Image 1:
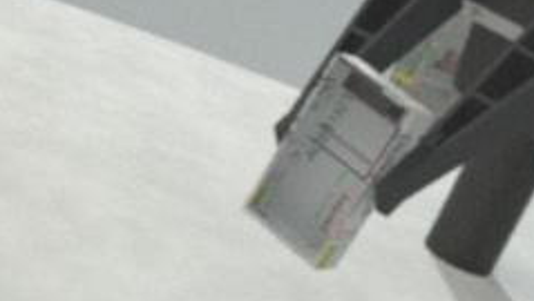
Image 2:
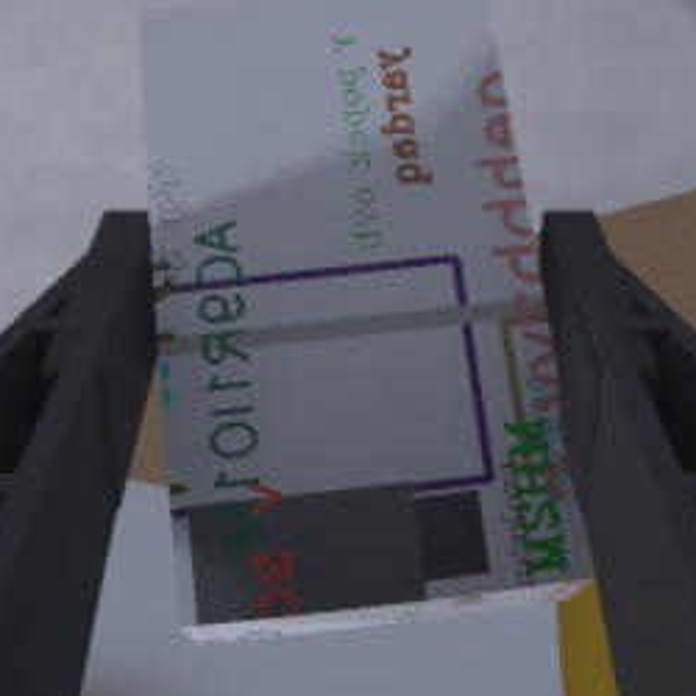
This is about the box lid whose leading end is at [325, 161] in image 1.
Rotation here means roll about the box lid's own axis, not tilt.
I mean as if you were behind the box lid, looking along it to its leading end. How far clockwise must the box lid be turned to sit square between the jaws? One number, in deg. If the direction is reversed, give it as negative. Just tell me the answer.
7
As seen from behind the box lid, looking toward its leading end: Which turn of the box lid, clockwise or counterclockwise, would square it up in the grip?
clockwise
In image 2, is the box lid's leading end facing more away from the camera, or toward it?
away
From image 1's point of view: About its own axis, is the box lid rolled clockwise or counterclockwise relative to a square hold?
clockwise
